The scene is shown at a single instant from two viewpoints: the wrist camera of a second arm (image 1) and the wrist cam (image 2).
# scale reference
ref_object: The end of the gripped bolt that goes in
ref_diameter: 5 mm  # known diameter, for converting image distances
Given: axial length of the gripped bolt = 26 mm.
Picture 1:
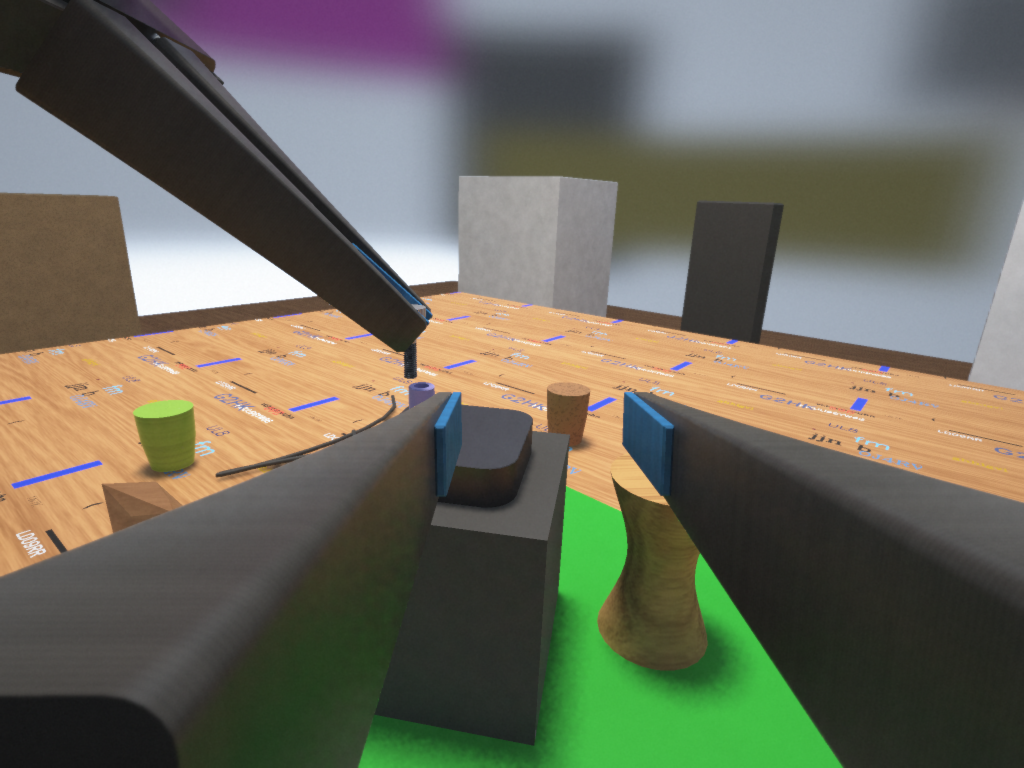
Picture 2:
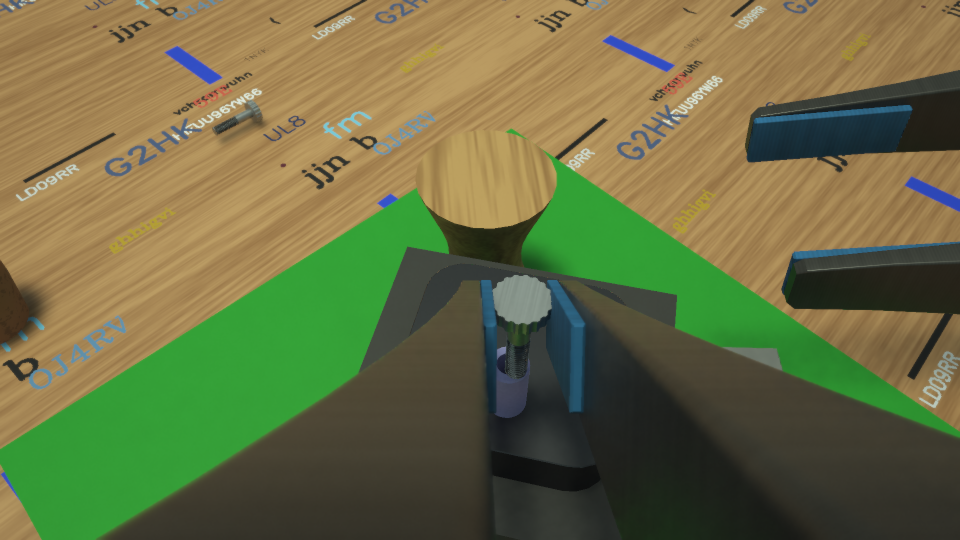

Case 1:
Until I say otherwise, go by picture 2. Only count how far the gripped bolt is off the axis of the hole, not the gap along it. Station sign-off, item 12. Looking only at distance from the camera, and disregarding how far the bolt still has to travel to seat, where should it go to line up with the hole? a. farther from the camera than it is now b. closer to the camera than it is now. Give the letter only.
a

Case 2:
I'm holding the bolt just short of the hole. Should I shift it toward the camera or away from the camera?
I should shift it away from the camera.
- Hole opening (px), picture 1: [421, 385]
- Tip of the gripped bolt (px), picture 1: [410, 377]
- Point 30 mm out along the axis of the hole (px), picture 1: [420, 306]
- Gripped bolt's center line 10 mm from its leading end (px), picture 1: [410, 351]
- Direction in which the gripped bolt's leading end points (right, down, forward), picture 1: [-0.04, 0.95, 0.31]
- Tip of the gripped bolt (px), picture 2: [515, 369]
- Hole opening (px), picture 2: [508, 363]
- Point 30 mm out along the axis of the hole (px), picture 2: [514, 283]
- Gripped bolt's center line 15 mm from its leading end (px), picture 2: [519, 331]
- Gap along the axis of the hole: 3.7 mm
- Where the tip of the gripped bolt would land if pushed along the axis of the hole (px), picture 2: [515, 378]
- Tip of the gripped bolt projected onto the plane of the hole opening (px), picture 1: [410, 386]

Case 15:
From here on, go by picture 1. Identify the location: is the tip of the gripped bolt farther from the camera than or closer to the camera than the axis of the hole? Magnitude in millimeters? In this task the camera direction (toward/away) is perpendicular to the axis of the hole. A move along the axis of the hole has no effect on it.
0.8 mm closer

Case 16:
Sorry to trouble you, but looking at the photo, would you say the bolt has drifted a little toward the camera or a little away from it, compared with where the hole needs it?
toward
